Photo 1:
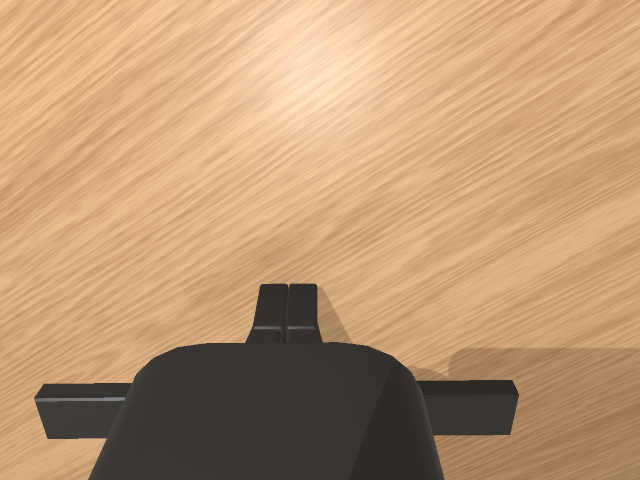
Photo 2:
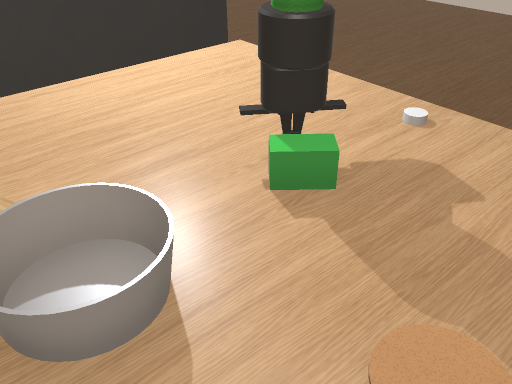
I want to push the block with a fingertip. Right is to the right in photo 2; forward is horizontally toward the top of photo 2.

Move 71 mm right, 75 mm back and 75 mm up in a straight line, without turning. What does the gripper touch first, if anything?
The block
